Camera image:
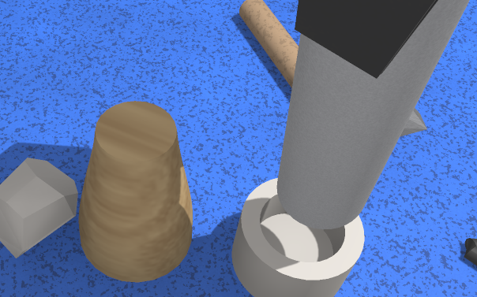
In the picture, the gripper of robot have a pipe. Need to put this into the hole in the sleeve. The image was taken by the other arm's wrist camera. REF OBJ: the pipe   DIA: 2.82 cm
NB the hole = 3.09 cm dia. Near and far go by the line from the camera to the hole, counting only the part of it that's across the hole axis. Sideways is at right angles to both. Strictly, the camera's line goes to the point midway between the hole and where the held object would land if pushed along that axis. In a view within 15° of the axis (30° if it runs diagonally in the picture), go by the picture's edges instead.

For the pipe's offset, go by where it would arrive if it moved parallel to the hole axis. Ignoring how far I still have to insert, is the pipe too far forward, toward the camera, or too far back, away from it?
It's too far forward.
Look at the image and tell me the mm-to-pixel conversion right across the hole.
2.8
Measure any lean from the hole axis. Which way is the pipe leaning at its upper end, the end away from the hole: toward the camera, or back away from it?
Toward the camera
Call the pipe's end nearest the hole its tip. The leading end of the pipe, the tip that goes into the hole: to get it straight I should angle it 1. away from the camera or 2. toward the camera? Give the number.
2
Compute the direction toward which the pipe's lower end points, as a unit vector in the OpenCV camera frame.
[0.11, 0.46, 0.88]
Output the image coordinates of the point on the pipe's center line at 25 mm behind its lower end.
(333, 151)
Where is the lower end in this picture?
(321, 188)
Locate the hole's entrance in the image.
(302, 224)
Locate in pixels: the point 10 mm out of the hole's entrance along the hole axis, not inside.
(308, 209)
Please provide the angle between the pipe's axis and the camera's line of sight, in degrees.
26.7
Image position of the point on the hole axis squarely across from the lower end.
(321, 180)
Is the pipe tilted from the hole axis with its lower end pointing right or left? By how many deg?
2.5 deg right
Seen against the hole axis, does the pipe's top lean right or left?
left
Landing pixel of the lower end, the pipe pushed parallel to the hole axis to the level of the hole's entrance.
(302, 232)
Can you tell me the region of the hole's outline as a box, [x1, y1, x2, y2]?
[259, 190, 345, 262]
